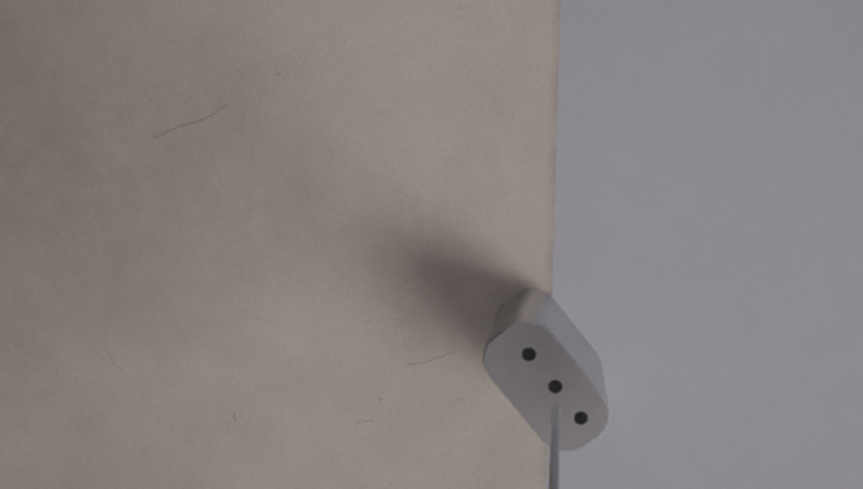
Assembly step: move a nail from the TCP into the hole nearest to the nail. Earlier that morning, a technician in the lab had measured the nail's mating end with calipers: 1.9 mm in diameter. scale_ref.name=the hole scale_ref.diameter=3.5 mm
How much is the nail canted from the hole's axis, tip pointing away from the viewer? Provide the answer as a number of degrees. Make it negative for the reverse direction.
0
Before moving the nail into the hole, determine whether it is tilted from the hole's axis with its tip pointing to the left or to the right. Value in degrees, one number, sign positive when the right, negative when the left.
0
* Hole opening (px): (555, 386)
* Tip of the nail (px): (555, 403)
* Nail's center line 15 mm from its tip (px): (554, 439)
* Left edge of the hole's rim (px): (547, 386)
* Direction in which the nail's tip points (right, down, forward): [0.02, -0.21, 0.98]
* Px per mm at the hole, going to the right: 4.2
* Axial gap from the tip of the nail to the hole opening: 10 mm
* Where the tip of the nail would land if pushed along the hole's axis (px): (555, 384)
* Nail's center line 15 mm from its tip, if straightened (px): (555, 440)
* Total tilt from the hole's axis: 0°
